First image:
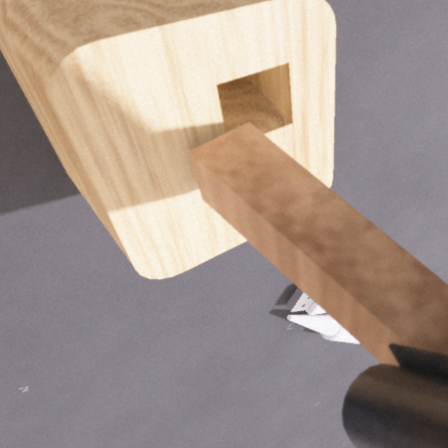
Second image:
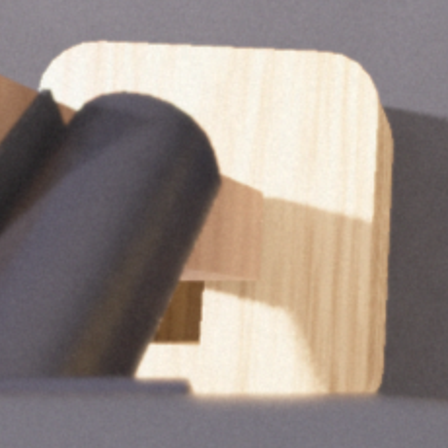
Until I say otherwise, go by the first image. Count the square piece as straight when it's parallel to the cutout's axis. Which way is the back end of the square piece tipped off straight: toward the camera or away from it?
The back end is tipped away from the camera.
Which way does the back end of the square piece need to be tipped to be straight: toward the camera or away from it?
The back end needs to be tipped toward the camera.
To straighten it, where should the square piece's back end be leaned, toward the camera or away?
It should be leaned toward the camera.
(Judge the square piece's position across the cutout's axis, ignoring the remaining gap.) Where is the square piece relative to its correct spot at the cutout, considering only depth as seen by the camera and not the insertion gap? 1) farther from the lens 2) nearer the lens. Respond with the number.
1
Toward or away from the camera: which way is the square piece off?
Away from the camera
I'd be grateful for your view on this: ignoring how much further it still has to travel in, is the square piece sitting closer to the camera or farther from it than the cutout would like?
farther
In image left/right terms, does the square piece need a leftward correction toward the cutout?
No
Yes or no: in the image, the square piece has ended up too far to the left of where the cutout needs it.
Yes
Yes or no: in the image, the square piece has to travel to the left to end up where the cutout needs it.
No
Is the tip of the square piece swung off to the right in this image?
No.
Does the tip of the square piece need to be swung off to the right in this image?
Yes.
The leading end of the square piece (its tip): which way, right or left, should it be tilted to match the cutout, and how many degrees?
Right, 5.7°
